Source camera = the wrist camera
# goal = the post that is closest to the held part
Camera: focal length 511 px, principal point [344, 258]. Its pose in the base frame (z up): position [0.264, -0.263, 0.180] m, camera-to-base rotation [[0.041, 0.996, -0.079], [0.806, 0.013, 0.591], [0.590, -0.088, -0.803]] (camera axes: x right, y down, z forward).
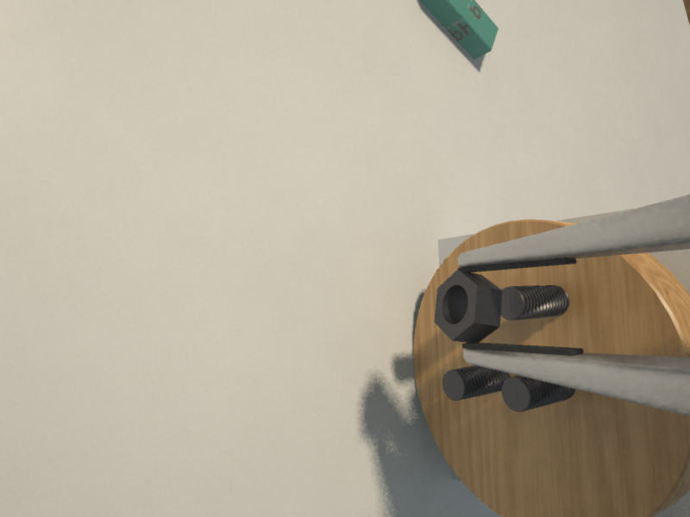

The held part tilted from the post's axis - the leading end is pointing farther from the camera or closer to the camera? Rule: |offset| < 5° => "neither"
closer
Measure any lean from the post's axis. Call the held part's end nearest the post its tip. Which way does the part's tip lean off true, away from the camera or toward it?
Toward
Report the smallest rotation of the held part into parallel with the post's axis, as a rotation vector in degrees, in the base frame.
[-9, 0, 11]
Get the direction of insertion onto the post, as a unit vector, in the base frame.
[0.00, 1.00, 0.00]
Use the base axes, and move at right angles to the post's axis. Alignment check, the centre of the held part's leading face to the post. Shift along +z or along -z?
-z
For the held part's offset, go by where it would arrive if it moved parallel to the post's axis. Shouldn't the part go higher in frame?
Yes
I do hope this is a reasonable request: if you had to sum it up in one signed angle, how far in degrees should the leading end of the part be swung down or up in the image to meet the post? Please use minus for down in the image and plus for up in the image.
+11.2°
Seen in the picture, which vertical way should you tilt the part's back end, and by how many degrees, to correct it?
Down, 11.2°
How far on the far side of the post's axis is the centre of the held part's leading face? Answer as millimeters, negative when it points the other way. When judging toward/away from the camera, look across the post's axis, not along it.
-2.2
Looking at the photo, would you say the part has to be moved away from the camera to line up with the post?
Yes
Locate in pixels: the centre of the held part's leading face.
[480, 309]
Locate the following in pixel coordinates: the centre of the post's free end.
[509, 303]
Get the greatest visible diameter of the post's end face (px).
34
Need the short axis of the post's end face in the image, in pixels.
28
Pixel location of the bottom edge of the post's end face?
[511, 320]
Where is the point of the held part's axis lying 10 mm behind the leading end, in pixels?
[455, 304]
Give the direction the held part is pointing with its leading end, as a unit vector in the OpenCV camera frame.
[0.88, 0.19, 0.43]
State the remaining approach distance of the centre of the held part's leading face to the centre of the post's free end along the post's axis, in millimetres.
18.3 mm
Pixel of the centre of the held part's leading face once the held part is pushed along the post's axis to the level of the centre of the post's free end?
[515, 306]
